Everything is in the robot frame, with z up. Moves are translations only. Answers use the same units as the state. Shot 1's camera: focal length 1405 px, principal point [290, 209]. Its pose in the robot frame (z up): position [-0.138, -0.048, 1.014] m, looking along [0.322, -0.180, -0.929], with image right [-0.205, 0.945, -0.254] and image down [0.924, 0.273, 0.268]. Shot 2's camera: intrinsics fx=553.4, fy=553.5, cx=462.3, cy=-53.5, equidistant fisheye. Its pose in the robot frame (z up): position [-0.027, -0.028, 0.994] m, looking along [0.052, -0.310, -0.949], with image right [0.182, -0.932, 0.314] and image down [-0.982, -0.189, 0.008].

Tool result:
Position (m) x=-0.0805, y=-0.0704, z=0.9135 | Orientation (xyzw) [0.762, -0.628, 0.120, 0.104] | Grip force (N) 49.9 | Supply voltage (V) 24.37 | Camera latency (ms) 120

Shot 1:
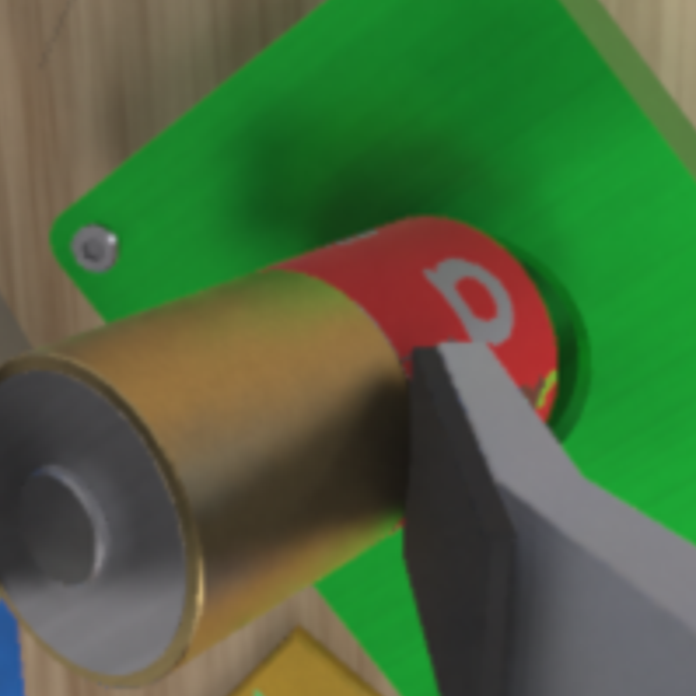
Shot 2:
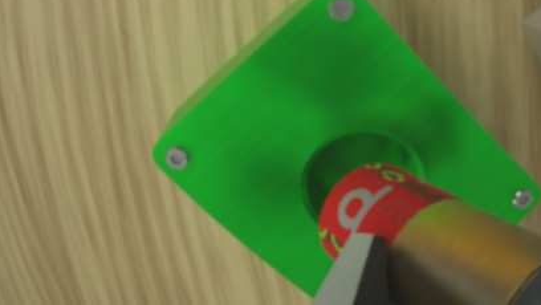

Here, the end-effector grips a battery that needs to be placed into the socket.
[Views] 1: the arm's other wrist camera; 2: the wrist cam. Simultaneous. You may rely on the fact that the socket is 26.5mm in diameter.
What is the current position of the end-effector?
x=-0.0805, y=-0.0704, z=0.9135

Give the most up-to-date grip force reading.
49.9 N
